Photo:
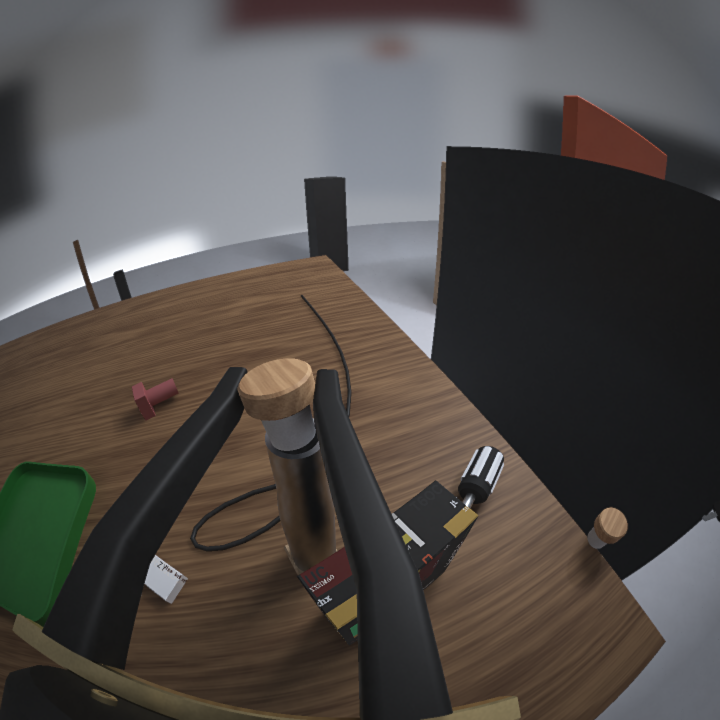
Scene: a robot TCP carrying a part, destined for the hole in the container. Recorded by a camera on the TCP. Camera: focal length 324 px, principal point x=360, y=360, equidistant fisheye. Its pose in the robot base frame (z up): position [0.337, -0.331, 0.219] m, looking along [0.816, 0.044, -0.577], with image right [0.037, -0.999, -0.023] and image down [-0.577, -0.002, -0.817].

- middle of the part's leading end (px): x=293, y=435
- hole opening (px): x=295, y=435
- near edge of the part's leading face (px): x=294, y=449
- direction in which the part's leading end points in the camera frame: [0.15, 0.88, 0.45]
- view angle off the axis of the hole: 44°
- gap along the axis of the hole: 3.1 mm
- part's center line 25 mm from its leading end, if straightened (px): x=286, y=383
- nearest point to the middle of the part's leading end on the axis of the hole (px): x=294, y=430
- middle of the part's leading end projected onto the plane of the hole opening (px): x=293, y=440
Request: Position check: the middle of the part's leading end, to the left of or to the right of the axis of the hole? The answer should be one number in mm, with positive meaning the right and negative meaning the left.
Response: -0.8
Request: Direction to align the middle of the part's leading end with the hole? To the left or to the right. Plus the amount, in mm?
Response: right, 0.8 mm
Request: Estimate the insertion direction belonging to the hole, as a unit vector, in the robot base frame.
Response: [-0.04, 0.06, -1.00]
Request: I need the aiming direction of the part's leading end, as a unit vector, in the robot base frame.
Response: [-0.13, -0.13, -0.98]
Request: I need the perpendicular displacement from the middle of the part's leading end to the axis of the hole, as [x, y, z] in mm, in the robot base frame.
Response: [2.7, 0.0, -0.1]
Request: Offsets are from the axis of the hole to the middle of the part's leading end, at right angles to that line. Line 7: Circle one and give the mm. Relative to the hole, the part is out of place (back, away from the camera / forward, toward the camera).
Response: Forward, toward the camera, 2.6 mm
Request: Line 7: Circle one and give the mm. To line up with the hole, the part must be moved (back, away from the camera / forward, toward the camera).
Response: Back, away from the camera, 2.6 mm
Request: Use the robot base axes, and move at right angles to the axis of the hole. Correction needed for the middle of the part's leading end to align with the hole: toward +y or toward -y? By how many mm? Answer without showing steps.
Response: 0.0 mm
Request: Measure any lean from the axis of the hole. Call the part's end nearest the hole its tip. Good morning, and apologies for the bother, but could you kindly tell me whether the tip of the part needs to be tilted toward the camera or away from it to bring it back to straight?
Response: Away
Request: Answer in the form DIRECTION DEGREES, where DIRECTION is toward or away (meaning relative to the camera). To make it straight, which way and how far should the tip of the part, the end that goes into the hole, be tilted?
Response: away 8
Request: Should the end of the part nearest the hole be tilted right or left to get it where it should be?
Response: left
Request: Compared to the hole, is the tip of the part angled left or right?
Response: Right.
